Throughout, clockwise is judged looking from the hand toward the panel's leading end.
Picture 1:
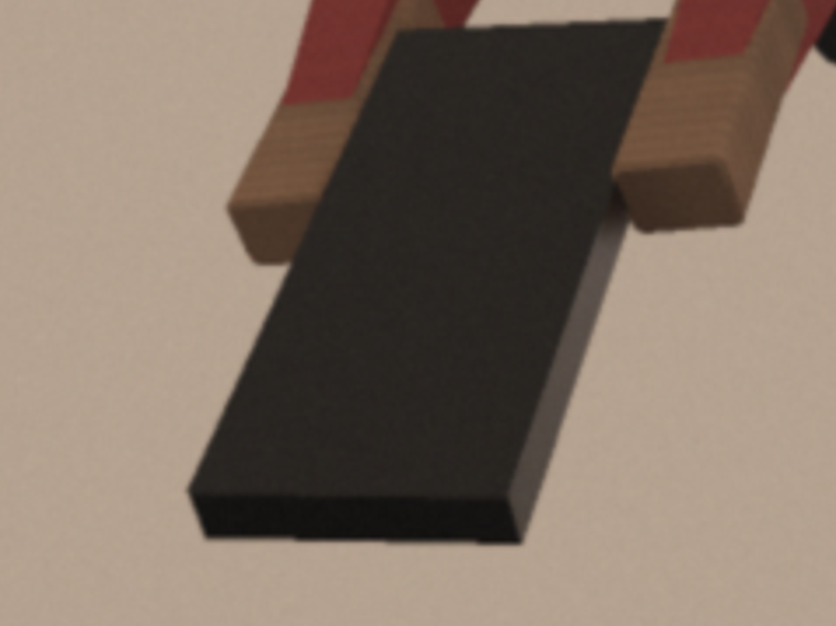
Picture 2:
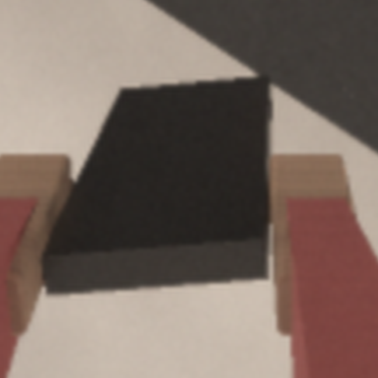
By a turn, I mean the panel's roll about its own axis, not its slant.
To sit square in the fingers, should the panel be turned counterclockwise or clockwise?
clockwise
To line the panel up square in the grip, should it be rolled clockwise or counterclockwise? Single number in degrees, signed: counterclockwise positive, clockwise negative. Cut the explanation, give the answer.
-6
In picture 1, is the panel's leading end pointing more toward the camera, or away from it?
toward
